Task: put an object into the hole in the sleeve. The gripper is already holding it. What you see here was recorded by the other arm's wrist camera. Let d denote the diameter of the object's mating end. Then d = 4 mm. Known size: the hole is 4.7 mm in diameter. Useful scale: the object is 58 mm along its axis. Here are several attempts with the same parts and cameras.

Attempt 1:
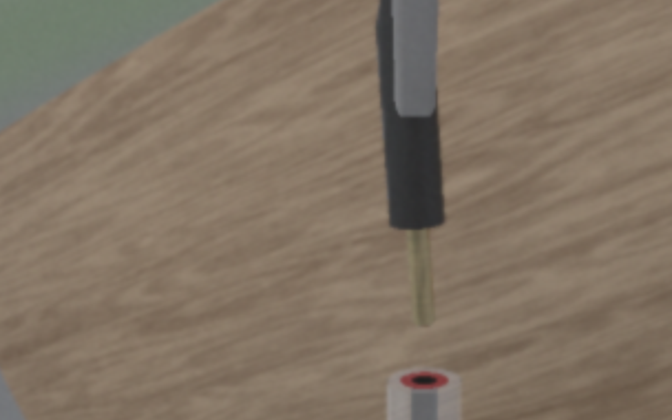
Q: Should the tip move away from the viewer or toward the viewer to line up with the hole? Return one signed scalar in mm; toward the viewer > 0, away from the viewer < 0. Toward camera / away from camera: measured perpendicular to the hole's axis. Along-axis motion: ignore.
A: 0

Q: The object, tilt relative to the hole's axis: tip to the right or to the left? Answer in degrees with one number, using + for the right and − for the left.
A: 4

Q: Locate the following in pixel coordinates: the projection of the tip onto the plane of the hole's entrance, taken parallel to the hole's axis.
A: (424, 380)

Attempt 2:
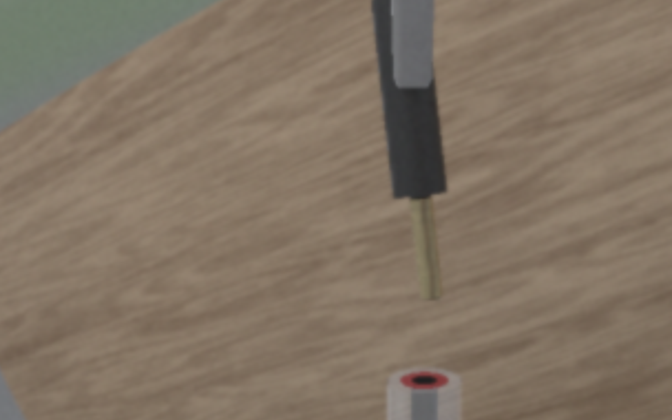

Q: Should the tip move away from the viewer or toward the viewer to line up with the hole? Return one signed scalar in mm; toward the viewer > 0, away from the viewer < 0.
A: 0

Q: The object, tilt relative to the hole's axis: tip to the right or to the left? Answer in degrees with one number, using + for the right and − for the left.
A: 7

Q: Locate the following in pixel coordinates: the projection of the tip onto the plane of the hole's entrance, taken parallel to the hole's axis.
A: (432, 379)

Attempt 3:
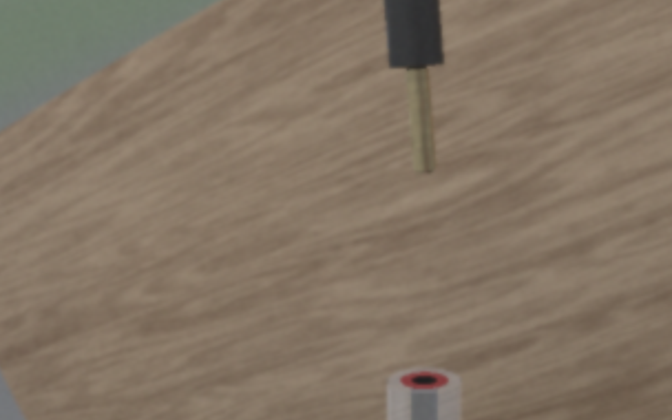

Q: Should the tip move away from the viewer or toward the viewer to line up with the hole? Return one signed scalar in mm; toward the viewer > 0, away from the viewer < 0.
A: 2

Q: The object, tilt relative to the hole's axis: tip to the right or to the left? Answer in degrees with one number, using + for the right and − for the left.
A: 5

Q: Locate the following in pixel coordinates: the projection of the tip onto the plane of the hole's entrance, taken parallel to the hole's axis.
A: (425, 376)

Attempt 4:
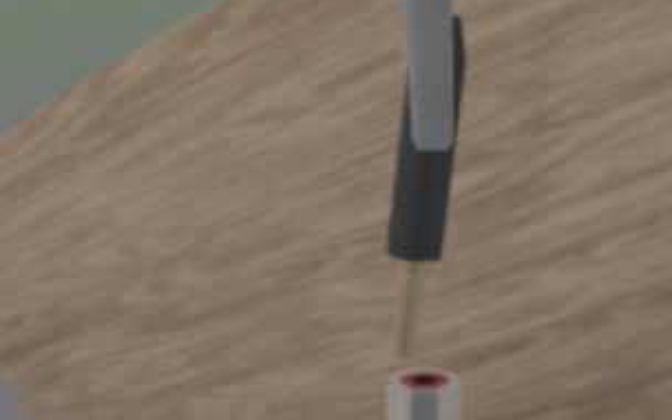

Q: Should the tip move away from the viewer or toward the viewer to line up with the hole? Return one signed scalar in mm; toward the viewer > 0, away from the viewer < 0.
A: -2

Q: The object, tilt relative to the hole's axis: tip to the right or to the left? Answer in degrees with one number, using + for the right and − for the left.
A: -7

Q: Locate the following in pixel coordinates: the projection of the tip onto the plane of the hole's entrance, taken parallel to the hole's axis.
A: (401, 384)

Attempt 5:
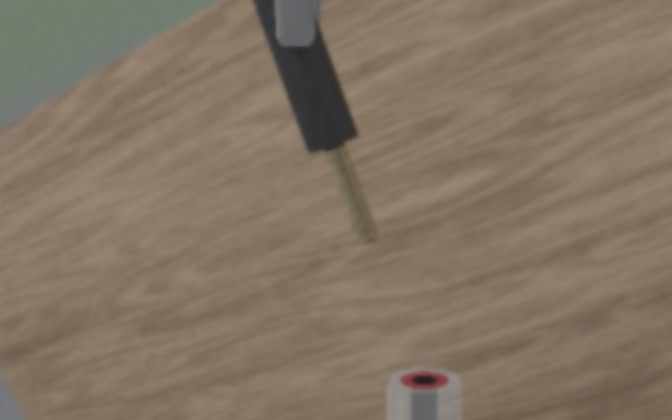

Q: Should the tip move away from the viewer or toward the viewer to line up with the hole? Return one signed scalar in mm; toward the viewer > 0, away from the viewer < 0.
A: 6

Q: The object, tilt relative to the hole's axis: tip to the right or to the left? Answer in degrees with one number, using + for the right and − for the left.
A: 20

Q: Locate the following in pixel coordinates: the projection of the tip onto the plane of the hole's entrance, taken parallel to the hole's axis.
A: (371, 369)
